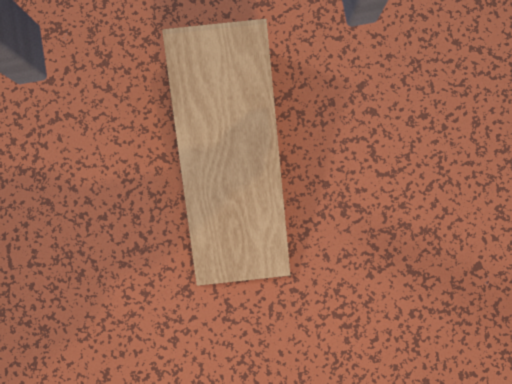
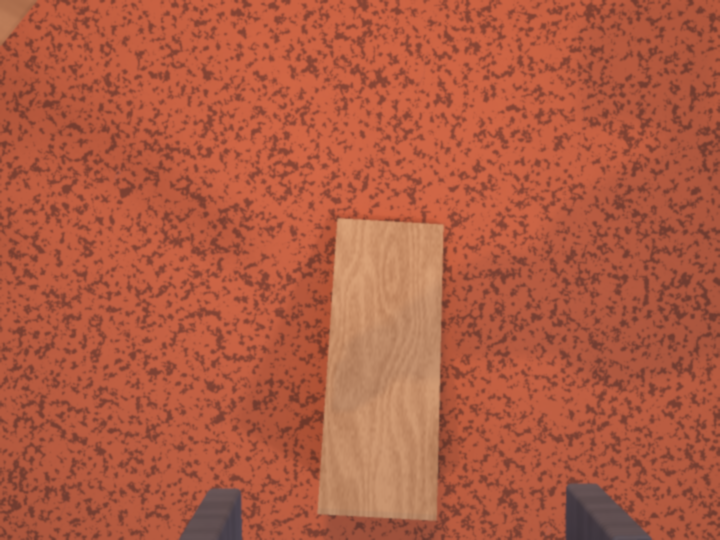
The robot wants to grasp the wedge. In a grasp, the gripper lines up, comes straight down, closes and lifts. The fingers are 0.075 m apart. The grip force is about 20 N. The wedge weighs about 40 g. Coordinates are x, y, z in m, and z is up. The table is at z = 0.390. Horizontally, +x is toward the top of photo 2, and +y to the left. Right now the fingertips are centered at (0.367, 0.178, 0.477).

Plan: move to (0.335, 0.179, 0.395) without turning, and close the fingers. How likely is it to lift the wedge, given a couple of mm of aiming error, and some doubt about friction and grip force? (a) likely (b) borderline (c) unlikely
b

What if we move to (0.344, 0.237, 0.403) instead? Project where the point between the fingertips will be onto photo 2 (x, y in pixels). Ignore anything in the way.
(222, 484)
